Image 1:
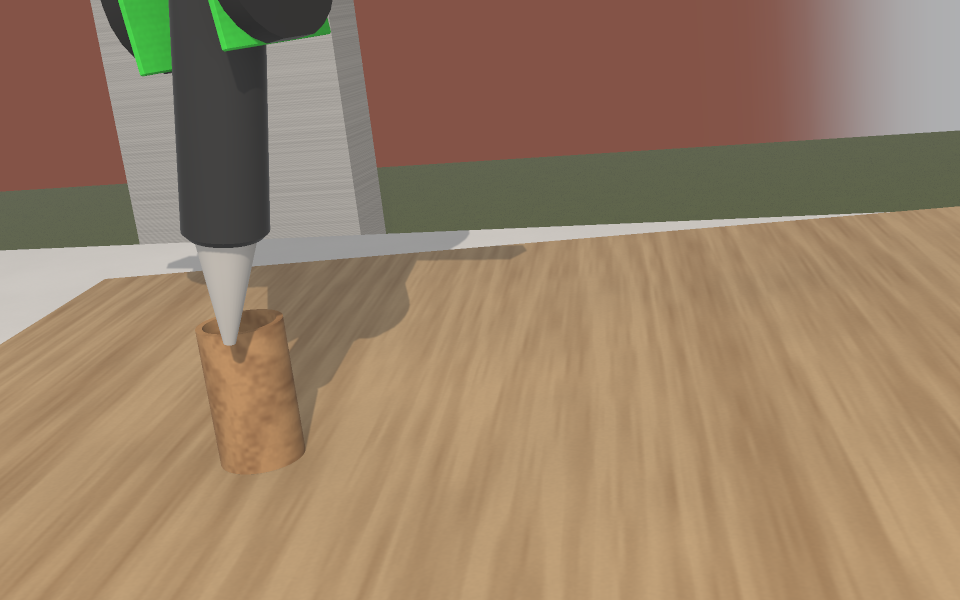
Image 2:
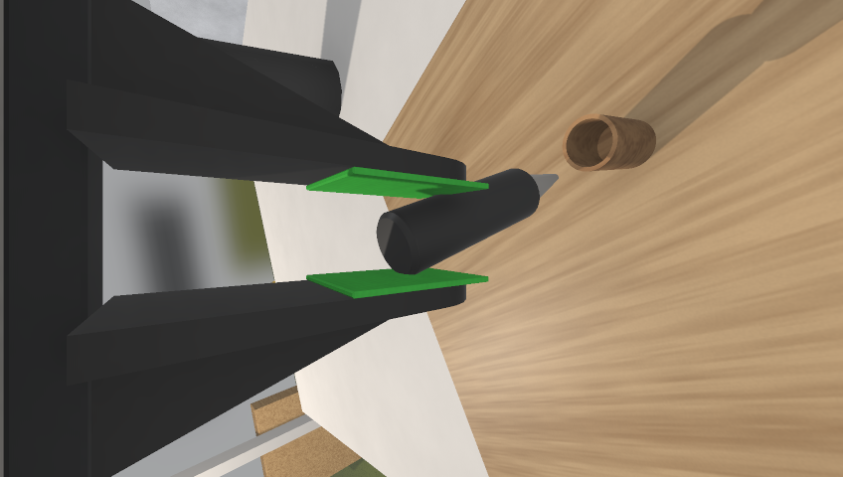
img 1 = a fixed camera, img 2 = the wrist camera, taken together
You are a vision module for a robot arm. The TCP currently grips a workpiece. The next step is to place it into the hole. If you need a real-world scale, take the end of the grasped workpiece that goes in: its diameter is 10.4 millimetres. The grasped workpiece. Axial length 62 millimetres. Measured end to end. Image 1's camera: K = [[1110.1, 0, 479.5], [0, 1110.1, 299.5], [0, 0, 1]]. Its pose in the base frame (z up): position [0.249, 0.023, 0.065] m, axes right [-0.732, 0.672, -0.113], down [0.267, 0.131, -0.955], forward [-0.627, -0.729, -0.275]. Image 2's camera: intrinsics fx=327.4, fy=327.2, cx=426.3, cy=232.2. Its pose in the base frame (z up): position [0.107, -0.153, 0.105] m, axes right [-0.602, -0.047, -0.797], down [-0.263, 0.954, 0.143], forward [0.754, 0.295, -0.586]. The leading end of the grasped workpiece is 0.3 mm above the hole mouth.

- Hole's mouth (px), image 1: (239, 322)
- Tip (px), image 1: (229, 343)
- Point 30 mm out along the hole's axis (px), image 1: (209, 158)
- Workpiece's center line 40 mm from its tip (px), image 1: (221, 108)
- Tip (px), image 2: (555, 177)
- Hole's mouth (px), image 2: (588, 143)
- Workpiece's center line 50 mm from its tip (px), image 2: (436, 228)
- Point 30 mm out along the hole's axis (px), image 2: (521, 140)
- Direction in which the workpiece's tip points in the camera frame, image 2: [0.76, -0.33, 0.56]
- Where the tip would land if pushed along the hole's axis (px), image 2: (556, 177)
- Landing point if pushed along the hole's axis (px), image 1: (230, 344)

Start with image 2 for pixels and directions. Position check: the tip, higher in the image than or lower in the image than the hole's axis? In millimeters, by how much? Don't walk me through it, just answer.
Lower, 9.6 mm

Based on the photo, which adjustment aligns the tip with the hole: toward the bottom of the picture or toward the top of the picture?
Up

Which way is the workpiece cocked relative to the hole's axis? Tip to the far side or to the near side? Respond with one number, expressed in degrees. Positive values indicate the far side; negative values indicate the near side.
2

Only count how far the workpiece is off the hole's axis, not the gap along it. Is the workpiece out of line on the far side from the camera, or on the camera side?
On the far side from the camera, 9.3 mm.

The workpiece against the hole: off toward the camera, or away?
away

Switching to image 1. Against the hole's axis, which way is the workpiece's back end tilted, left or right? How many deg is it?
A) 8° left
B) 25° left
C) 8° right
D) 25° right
C
